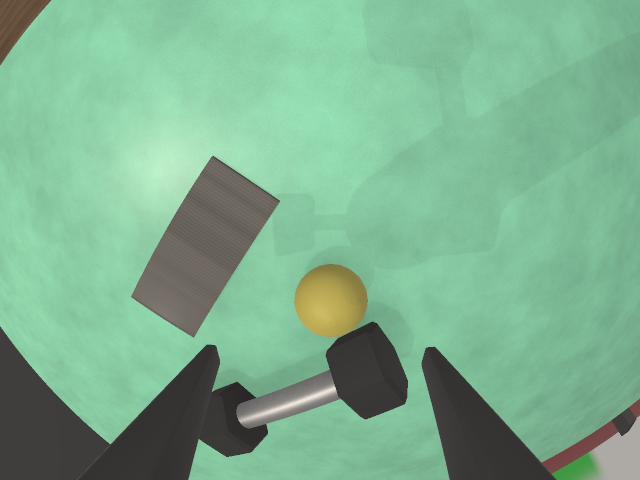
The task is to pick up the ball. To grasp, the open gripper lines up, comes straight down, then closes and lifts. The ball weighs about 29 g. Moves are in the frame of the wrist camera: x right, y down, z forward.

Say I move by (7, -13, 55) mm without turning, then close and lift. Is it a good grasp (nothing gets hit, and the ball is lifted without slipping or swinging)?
Yes.
